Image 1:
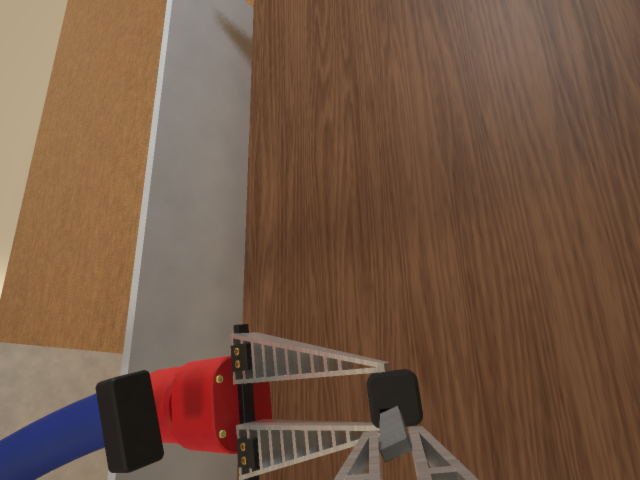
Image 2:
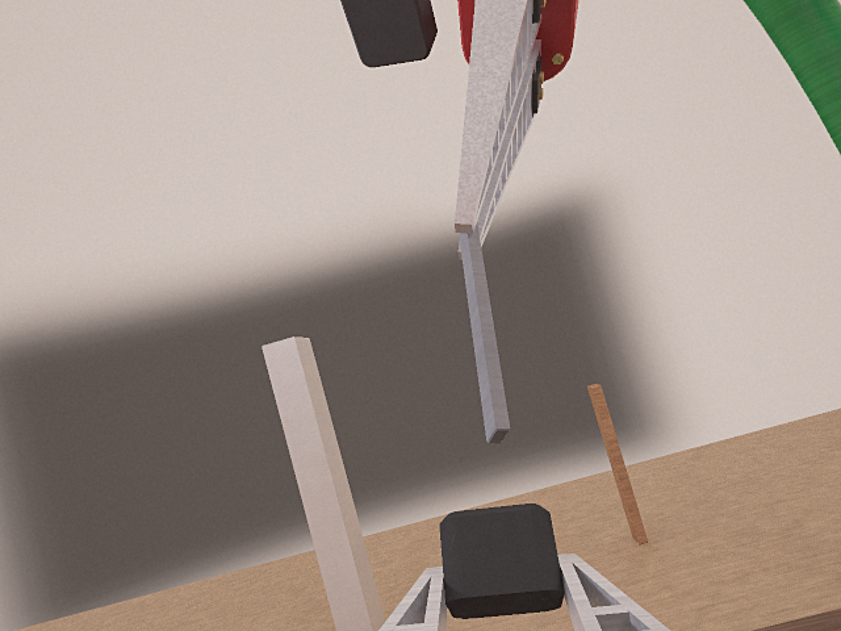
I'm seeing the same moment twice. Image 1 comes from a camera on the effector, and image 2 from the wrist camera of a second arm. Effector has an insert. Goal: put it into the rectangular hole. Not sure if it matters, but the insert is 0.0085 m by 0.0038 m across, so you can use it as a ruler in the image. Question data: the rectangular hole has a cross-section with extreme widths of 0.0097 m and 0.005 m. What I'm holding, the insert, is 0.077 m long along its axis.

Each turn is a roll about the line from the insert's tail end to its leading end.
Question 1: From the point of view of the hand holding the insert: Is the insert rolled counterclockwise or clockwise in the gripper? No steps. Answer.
counterclockwise
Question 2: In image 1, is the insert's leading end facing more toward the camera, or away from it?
away
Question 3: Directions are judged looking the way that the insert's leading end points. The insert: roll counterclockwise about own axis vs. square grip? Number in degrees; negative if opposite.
18
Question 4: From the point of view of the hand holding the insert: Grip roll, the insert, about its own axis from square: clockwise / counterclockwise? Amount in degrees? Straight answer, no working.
counterclockwise, 18 degrees
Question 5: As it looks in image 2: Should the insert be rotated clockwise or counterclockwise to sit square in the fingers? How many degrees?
counterclockwise, 18 degrees
